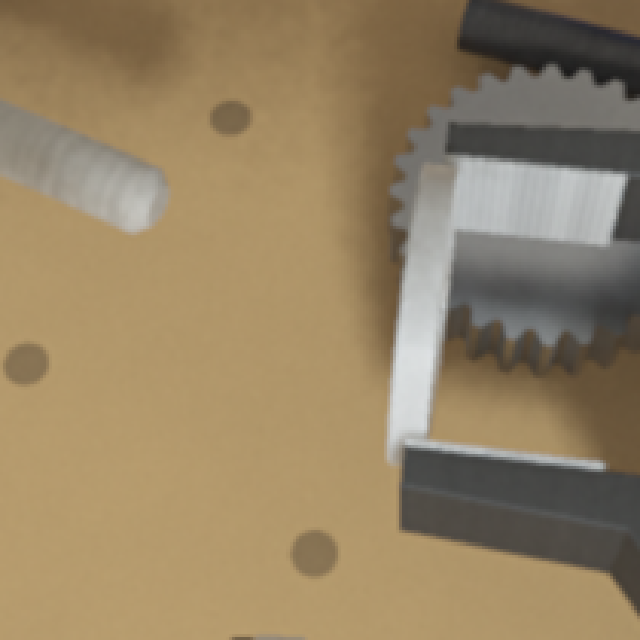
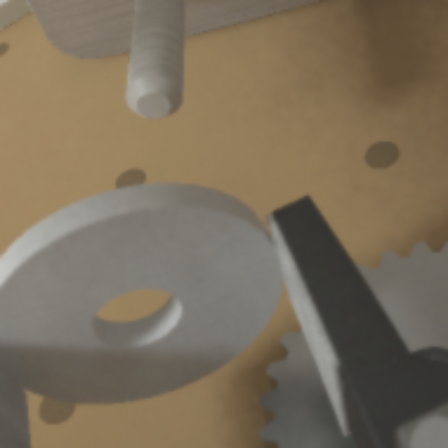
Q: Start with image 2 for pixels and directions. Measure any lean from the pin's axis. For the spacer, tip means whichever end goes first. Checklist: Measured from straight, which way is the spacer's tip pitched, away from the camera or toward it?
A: The tip is pitched 8° away from the camera.

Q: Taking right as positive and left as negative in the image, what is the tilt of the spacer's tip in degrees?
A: -16°
